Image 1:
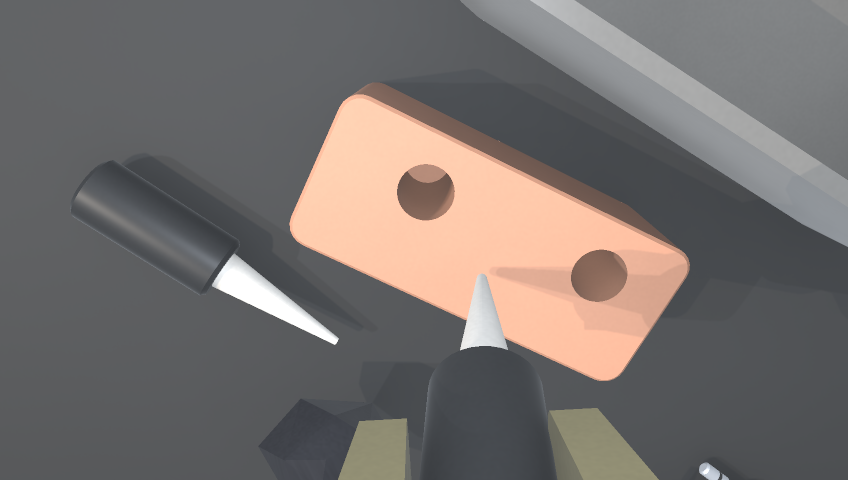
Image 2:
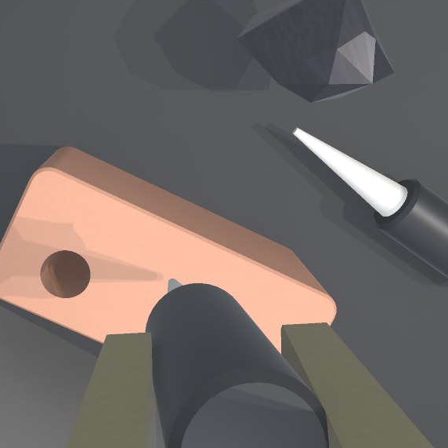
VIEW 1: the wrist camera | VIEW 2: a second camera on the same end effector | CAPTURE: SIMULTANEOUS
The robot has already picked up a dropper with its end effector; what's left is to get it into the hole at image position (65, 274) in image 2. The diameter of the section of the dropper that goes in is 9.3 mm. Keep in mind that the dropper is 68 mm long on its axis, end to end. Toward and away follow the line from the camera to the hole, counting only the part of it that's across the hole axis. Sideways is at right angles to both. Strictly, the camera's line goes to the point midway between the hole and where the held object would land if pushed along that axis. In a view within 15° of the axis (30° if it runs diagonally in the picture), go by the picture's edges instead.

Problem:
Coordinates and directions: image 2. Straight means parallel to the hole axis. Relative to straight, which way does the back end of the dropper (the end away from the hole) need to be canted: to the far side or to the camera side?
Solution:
Far side
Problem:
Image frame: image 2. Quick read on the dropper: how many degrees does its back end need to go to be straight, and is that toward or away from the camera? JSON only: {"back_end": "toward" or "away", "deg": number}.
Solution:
{"back_end": "away", "deg": 8}
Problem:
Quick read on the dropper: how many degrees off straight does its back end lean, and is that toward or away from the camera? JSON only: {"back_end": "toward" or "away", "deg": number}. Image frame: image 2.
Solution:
{"back_end": "toward", "deg": 8}
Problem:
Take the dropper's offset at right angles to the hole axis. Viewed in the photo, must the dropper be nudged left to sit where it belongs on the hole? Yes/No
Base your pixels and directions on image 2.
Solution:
Yes
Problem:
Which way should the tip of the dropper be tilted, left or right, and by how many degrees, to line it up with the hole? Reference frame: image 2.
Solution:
Right, 2 degrees
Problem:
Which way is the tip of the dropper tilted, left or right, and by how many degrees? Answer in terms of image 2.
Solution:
Left, 2 degrees
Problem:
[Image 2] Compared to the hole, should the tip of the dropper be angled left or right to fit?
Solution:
Right.
